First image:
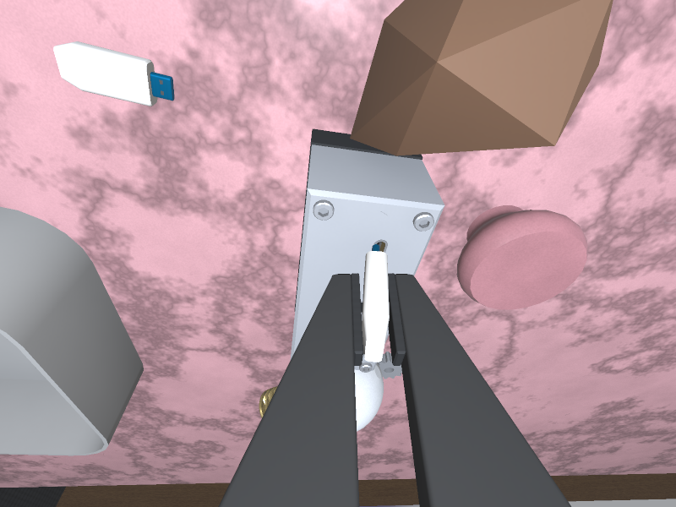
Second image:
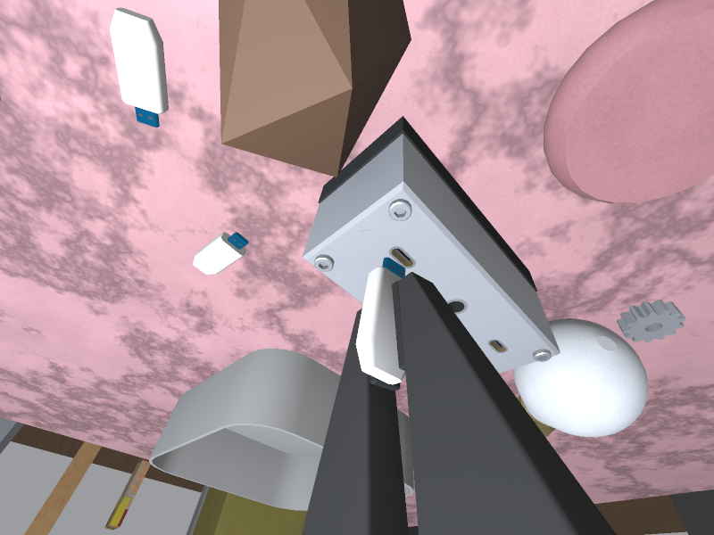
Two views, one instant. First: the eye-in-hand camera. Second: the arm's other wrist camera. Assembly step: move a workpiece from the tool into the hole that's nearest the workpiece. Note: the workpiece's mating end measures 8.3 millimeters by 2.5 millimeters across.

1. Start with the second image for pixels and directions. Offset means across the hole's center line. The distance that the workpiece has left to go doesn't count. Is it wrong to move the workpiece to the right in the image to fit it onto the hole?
No
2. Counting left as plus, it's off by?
2.4 mm
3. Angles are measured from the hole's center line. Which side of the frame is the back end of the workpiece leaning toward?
Left
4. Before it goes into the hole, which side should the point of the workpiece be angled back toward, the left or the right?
It should be angled back toward the left.
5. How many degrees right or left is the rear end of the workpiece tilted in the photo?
4.1° left.
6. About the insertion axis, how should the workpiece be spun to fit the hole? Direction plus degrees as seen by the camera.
CW 8.7°
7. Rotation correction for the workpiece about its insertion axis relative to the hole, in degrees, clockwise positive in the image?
+8.7
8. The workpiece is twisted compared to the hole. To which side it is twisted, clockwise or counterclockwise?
Counterclockwise
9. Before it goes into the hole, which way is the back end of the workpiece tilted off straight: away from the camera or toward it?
The back end is tilted 5.2° away from the camera.
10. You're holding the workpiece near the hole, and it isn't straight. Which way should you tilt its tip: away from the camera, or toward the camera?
away
